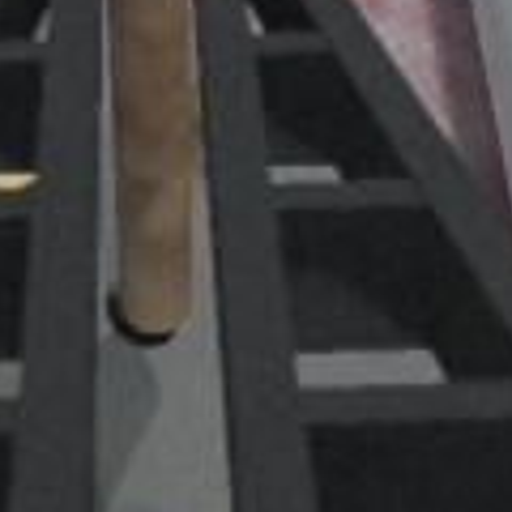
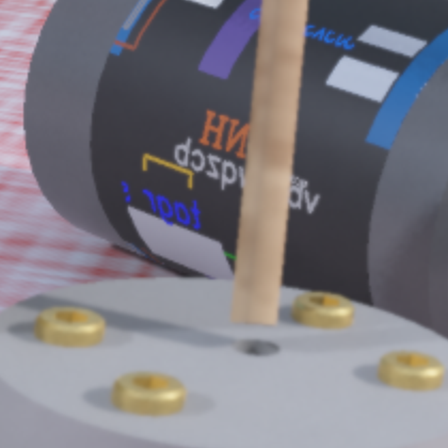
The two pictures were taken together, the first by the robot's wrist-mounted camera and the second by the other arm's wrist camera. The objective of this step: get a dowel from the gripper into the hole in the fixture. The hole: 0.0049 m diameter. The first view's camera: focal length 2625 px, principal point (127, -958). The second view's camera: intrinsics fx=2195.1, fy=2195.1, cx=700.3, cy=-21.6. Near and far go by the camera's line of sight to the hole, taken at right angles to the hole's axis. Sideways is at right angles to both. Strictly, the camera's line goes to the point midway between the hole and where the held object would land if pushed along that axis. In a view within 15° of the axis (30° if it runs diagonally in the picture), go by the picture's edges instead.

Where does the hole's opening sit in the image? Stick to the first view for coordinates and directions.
(142, 309)
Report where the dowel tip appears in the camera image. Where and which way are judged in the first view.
(156, 297)
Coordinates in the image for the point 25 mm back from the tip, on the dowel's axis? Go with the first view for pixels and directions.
(149, 51)
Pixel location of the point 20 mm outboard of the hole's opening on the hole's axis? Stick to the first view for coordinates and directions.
(257, 130)
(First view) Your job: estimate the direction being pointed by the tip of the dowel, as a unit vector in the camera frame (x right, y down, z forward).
[0.02, 0.82, 0.57]
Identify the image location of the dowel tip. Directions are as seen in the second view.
(253, 323)
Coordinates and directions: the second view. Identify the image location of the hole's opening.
(255, 347)
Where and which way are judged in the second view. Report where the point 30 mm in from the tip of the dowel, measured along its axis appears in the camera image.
(282, 22)
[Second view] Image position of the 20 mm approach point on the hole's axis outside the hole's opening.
(284, 150)
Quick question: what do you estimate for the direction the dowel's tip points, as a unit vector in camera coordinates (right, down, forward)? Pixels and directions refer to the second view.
[-0.06, 0.98, -0.19]
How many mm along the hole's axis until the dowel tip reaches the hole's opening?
2.4 mm
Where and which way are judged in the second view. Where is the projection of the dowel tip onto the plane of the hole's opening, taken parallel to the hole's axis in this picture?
(249, 347)
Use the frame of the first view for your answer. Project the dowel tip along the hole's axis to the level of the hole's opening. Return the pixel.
(143, 318)
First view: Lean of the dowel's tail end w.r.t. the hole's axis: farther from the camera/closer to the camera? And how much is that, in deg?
closer, 10.7°
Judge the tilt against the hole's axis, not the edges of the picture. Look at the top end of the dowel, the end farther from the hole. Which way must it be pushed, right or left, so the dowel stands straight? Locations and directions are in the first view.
Right
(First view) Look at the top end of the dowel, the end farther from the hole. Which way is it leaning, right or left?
Left
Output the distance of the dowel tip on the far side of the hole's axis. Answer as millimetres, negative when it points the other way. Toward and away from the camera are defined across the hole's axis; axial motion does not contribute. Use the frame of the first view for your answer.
-0.5
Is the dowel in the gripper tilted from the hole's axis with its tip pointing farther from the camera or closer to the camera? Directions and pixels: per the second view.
closer
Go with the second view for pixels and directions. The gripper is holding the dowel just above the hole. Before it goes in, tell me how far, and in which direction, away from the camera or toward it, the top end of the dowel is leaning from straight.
20.1 degrees, away from the camera
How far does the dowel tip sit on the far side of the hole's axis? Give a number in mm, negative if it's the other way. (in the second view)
-0.1
